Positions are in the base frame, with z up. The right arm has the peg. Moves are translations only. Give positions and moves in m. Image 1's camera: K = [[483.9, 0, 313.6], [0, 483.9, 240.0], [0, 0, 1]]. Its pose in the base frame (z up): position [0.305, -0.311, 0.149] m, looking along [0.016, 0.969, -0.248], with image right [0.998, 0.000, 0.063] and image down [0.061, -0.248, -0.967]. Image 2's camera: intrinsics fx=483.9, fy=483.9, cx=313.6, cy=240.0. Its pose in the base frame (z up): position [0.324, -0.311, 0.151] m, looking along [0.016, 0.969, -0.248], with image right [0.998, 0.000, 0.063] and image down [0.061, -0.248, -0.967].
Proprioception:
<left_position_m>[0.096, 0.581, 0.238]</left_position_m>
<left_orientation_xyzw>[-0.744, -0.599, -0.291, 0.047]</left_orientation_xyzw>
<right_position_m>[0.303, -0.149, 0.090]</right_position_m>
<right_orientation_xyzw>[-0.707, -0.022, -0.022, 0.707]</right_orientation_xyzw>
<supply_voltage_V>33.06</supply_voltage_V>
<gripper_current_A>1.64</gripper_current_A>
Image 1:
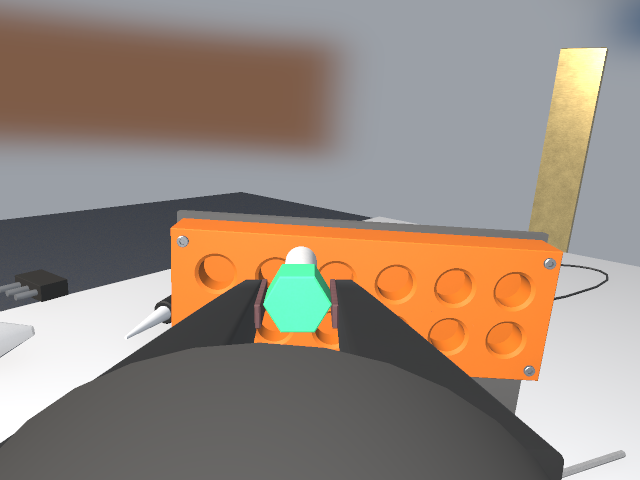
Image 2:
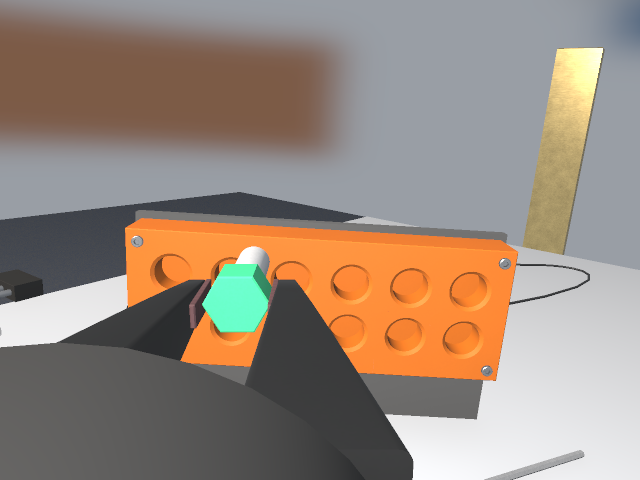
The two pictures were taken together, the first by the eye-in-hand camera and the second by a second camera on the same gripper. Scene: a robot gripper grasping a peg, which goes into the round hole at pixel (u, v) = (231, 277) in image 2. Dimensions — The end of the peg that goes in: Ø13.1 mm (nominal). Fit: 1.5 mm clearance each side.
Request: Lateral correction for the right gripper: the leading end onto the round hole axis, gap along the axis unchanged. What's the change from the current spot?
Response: [-0.011, 0.000, -0.011]
